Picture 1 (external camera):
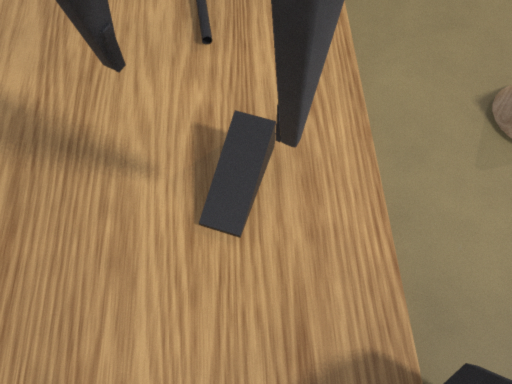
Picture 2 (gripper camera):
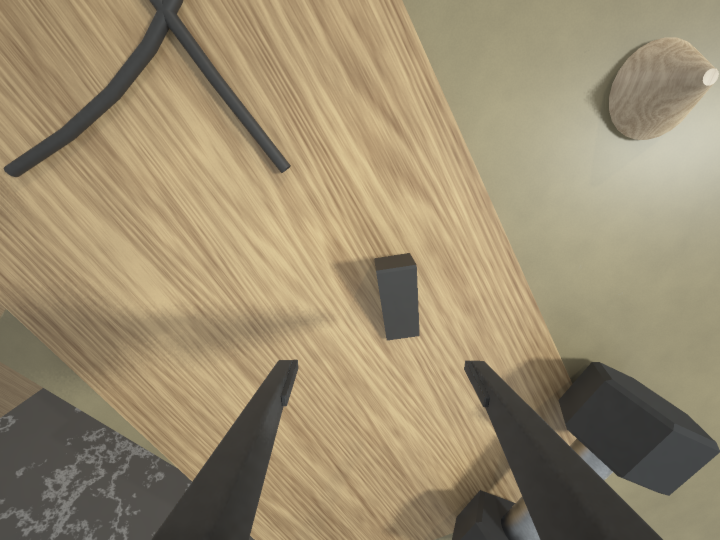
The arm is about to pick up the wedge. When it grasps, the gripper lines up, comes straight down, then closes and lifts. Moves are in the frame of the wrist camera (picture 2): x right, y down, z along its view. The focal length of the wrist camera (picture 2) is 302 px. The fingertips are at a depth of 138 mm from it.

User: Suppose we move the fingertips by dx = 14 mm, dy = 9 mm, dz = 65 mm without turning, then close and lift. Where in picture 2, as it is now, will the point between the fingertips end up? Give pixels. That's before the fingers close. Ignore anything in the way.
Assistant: (395, 347)

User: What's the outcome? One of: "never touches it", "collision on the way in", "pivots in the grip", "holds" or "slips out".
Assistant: never touches it

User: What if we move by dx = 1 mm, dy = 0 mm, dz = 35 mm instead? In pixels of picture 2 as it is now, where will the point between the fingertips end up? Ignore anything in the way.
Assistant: (378, 344)

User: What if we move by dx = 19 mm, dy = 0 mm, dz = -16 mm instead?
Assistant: (431, 376)

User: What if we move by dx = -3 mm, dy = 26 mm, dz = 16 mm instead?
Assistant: (373, 404)

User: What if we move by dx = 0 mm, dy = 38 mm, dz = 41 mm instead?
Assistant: (376, 406)
